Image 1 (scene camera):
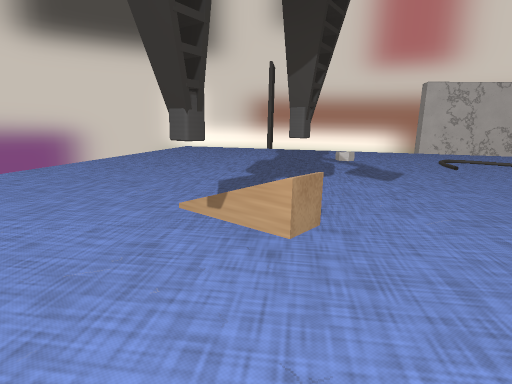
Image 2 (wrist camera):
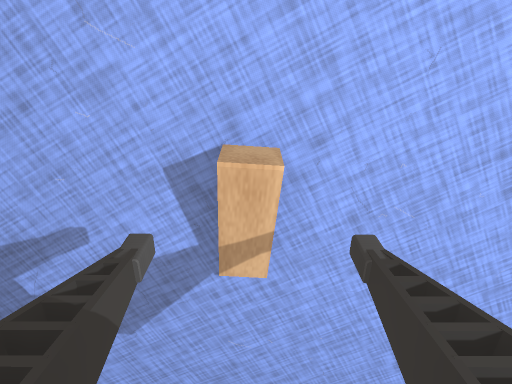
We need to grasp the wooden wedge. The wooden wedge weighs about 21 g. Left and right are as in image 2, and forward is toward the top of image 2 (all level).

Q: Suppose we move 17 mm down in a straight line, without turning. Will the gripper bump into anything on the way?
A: No.
